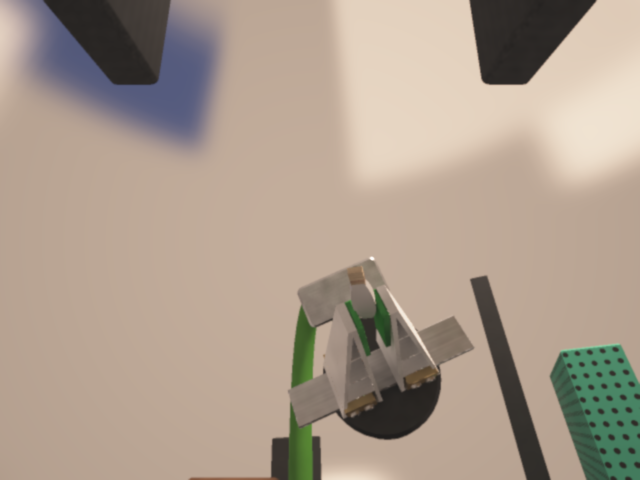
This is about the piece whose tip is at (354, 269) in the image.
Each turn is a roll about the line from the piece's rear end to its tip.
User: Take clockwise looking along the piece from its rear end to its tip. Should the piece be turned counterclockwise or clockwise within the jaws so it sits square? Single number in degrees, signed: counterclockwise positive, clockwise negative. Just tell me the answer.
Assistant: -20
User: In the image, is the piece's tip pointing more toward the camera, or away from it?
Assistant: Toward
